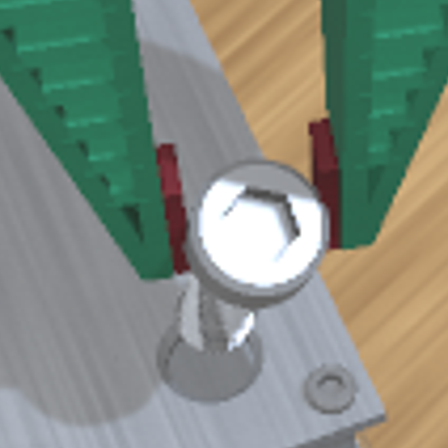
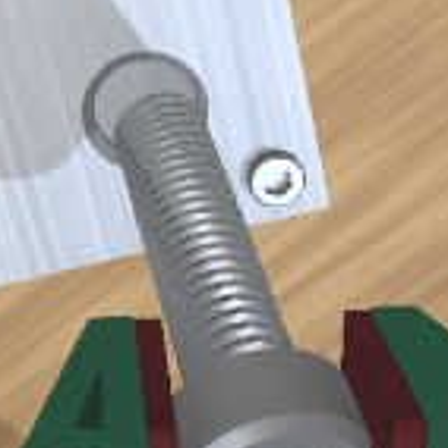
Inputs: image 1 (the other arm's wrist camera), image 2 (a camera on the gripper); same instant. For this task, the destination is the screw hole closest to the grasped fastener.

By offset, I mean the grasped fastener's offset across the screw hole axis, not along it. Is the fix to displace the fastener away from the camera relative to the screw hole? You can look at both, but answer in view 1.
No

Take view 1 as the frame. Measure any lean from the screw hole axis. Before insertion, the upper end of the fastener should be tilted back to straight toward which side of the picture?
Left

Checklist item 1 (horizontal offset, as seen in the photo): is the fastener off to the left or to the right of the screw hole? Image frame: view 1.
Right

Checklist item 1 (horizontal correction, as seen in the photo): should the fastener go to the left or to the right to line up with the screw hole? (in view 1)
Left

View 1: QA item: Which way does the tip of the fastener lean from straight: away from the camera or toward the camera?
The tip leans 19.0° away from the camera.

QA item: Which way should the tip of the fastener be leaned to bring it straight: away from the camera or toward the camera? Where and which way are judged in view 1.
The tip should be leaned 19.0° toward the camera.

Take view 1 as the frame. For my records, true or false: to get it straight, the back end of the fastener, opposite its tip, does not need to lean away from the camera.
False
